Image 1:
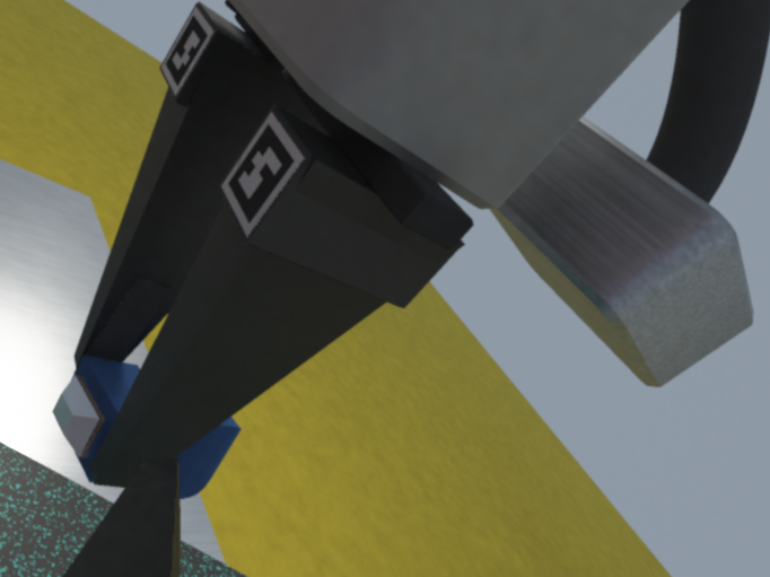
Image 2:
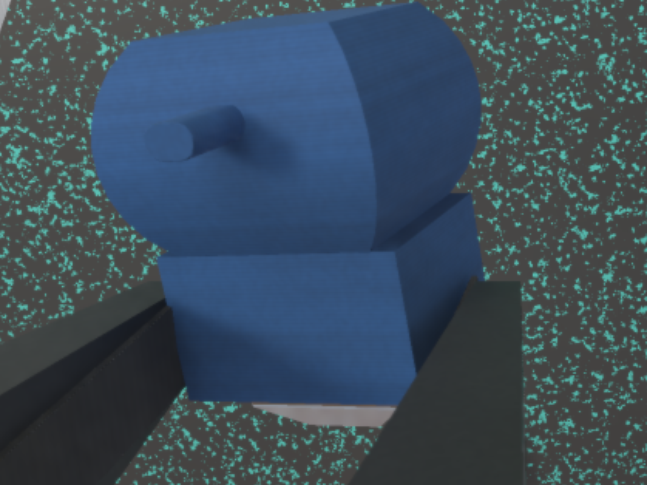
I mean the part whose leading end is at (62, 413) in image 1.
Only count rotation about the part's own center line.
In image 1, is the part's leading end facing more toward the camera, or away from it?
toward
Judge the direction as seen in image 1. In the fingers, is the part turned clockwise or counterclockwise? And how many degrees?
13 deg counterclockwise
